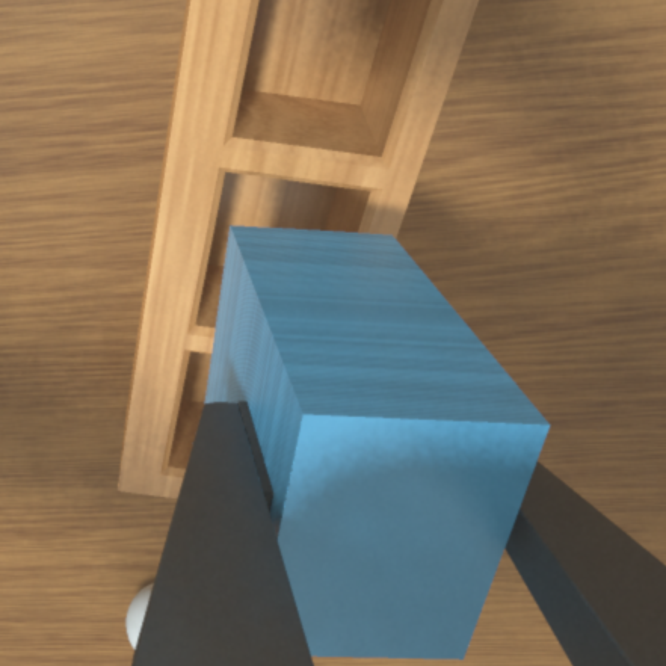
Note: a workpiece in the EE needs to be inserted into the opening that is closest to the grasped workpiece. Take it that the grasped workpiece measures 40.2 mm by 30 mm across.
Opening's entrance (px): (278, 266)
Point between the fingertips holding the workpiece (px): (339, 418)
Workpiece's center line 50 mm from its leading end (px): (371, 505)
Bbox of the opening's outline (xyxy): [195, 175, 372, 346]
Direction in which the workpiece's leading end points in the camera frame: [-0.04, -0.44, 0.90]
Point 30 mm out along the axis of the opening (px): (289, 351)
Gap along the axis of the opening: 28.1 mm
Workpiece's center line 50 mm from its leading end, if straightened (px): (325, 541)
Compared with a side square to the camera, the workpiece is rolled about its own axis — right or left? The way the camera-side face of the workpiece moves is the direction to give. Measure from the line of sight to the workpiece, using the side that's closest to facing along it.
Right
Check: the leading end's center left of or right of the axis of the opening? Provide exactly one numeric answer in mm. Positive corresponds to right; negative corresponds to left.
+1.3
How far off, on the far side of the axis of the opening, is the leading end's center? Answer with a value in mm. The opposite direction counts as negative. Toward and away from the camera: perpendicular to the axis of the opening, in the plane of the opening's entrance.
-4.4
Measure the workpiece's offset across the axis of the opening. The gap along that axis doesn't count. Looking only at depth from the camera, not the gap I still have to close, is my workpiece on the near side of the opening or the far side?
It's on the near side.
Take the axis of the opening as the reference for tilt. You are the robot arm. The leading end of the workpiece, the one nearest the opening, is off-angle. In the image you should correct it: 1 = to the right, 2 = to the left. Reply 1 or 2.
1
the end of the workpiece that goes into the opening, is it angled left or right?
left
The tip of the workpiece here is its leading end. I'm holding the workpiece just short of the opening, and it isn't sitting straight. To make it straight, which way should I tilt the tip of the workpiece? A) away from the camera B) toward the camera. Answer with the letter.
B
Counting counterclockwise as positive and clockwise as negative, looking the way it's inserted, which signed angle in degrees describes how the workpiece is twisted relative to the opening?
1.9°
